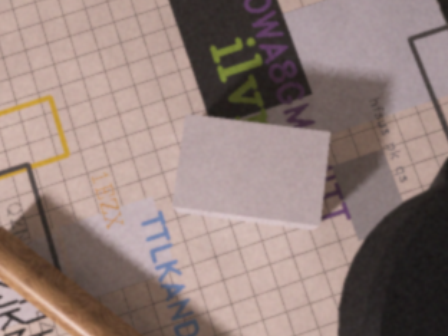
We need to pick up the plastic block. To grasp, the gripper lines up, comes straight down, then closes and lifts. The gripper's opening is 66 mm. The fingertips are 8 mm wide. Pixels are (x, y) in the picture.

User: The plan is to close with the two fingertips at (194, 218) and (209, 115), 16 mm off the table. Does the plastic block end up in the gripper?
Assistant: Yes
